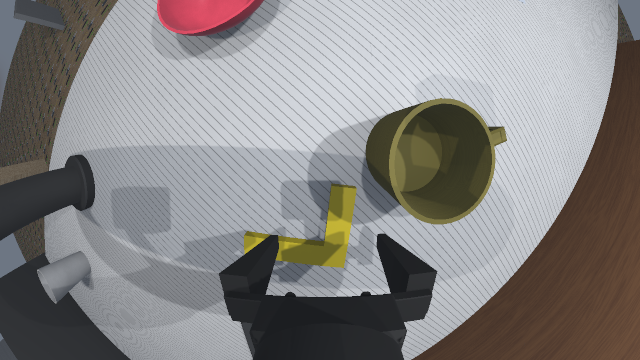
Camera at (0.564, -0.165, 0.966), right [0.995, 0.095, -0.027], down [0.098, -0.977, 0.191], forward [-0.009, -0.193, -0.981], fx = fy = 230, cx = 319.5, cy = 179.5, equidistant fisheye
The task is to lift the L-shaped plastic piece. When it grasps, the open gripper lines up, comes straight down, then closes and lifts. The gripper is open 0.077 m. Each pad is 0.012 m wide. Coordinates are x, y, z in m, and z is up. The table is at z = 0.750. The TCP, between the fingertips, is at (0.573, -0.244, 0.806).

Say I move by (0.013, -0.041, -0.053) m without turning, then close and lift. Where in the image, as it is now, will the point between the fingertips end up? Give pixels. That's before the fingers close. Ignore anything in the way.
(335, 255)

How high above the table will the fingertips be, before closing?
0.003 m

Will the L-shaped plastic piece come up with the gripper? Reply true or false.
false

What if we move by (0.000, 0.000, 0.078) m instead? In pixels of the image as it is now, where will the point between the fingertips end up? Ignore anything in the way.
(328, 311)

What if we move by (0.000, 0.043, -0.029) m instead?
(332, 179)
